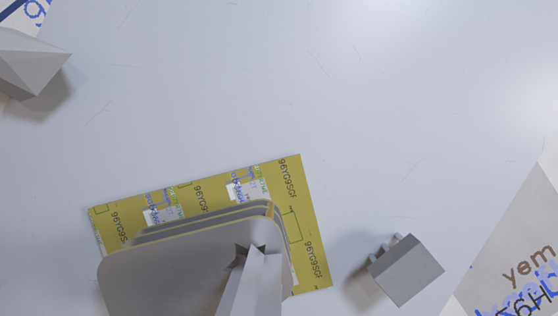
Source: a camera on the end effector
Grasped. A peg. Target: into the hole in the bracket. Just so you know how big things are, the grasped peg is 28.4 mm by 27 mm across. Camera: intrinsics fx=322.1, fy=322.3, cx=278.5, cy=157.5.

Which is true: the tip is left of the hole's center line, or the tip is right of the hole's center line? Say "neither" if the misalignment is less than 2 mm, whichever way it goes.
right
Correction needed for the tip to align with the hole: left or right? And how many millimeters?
6.5 mm left
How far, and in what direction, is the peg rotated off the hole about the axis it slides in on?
15 degrees clockwise
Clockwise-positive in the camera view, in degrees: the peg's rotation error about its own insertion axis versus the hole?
15°
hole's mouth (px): [248, 264]
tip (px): [259, 268]
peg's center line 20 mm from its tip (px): [256, 286]
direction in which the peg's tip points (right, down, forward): [0.02, -0.07, 1.00]
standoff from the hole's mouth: 3.5 mm
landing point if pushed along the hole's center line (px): [260, 266]
